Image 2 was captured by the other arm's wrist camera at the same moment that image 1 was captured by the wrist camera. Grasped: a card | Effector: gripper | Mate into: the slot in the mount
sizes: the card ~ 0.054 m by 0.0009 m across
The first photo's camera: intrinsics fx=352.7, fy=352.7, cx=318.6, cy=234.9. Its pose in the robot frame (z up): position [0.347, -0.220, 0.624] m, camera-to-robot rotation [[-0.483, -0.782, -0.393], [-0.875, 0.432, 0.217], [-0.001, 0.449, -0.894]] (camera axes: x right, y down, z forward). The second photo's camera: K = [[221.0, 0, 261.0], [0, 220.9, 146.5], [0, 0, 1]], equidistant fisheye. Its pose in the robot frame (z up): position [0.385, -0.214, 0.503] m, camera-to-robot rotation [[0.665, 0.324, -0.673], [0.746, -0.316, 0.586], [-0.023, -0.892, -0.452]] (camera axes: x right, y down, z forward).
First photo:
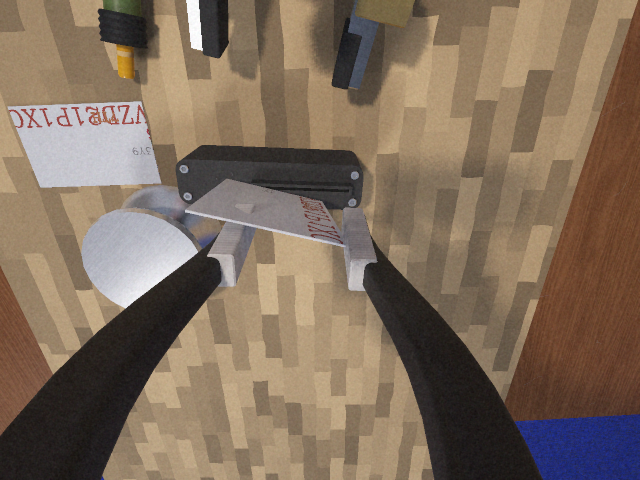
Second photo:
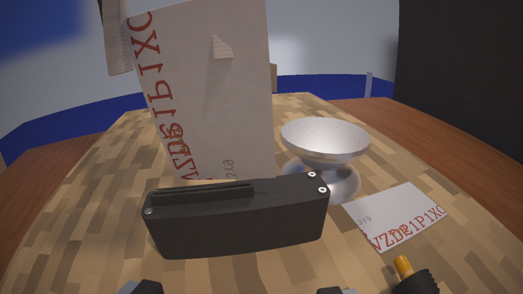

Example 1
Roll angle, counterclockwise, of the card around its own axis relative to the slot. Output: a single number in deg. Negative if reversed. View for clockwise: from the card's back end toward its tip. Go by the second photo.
-13
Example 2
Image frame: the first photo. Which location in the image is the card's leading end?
(275, 190)
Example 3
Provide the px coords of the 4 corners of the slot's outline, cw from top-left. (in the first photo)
(254, 186), (347, 189), (347, 192), (254, 188)
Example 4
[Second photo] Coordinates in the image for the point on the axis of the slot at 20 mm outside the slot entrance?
(193, 158)
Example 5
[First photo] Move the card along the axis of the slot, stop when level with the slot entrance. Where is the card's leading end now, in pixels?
(276, 187)
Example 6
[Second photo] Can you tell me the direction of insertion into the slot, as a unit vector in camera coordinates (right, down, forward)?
[0.02, 0.89, 0.45]
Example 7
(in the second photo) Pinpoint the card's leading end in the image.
(224, 178)
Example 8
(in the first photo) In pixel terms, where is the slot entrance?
(301, 189)
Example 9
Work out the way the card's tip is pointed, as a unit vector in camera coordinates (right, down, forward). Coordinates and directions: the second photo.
[0.08, 0.78, 0.63]
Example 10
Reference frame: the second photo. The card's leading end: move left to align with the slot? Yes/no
yes
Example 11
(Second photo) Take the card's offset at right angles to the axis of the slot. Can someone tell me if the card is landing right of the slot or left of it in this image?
It's landing right of it.
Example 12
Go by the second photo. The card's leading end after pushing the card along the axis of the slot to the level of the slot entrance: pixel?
(226, 187)
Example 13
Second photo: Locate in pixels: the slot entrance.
(200, 190)
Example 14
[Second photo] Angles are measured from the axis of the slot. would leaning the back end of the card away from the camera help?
yes
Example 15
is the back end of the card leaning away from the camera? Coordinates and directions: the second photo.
no
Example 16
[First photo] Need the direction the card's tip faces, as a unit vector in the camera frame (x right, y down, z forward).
[-0.10, -0.27, 0.96]
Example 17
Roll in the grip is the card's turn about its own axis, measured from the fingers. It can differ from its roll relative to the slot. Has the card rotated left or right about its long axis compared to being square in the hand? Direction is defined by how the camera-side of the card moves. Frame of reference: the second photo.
left
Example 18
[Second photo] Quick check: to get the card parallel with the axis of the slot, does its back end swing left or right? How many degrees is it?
6 degrees right
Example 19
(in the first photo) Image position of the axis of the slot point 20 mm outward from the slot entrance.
(299, 201)
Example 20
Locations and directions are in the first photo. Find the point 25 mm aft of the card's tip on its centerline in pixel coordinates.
(274, 198)
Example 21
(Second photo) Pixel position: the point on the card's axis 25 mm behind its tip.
(214, 141)
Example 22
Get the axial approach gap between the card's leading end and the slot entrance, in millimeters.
6.0
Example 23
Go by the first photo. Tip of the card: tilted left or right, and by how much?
Left by 3°
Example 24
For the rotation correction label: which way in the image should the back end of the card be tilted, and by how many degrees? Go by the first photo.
Left, 3°
